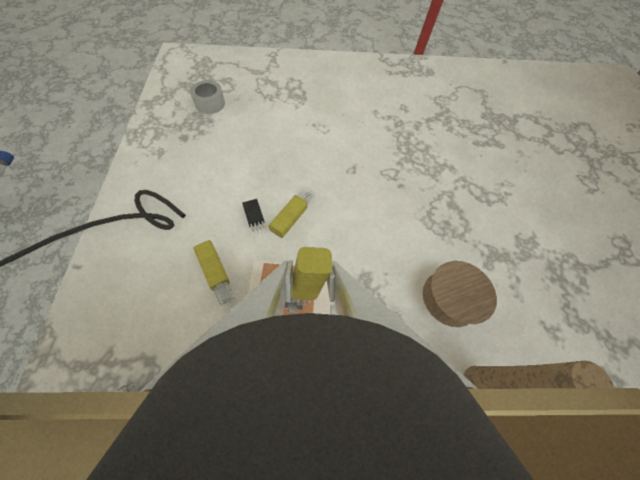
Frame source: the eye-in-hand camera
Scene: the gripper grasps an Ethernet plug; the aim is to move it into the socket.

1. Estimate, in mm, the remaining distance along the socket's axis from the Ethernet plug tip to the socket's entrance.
Hard to tell when looking along the axis: about 6 to 26 mm. A look from the side would settle it.
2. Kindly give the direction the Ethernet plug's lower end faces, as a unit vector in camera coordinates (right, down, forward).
[-0.14, 0.49, 0.86]
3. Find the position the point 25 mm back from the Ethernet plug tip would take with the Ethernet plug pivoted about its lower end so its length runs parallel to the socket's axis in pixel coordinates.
(302, 284)
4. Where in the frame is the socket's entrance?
(293, 303)
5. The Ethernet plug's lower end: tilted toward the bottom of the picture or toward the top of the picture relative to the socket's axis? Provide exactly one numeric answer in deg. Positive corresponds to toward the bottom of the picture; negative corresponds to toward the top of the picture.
+2.5
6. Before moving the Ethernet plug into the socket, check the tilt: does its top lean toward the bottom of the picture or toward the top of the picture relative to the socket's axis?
up
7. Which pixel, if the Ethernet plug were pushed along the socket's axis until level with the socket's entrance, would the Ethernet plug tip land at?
(301, 301)
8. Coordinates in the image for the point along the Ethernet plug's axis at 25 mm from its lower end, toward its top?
(306, 283)
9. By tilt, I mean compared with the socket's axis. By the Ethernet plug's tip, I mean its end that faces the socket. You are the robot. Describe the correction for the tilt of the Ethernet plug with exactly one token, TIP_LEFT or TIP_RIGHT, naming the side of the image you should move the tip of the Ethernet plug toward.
TIP_RIGHT
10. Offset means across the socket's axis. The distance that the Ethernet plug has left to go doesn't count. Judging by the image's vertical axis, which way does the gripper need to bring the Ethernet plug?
Down
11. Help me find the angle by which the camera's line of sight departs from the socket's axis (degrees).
13.7
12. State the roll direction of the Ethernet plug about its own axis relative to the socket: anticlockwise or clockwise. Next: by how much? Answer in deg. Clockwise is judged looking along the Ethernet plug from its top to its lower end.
4.9° anticlockwise
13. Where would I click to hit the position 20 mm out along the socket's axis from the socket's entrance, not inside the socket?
(292, 294)
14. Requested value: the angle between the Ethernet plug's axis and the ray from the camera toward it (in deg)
18.3
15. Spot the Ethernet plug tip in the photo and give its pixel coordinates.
(301, 296)
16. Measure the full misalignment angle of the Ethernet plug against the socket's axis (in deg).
6.2
